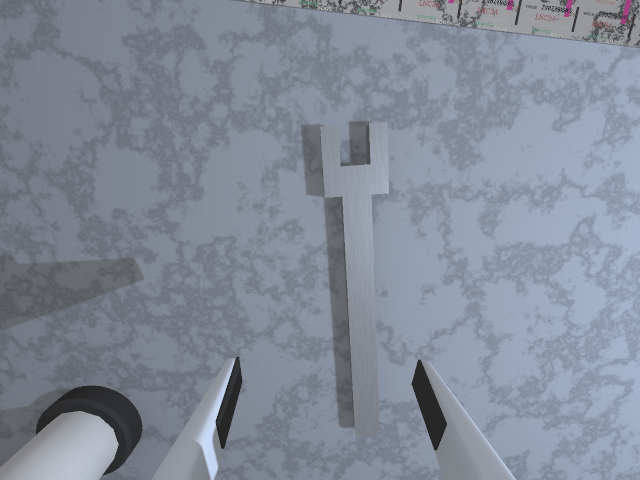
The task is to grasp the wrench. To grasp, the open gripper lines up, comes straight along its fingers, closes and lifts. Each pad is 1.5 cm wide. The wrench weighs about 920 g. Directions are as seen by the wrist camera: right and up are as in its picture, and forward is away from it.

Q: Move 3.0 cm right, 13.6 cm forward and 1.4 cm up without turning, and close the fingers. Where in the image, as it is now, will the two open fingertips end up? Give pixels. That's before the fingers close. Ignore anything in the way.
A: (317, 281) and (395, 283)

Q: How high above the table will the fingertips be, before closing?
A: 0.8 cm

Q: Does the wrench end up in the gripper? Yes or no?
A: Yes
